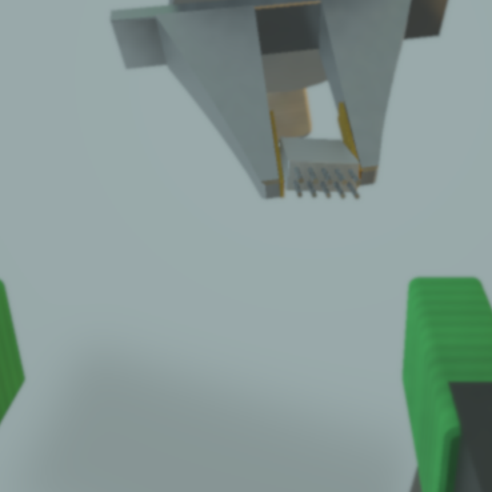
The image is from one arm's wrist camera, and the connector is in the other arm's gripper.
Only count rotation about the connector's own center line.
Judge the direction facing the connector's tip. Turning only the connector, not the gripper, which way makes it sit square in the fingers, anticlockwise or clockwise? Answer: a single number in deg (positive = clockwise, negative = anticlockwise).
-10
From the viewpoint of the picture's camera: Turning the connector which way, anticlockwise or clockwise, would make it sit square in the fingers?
anticlockwise
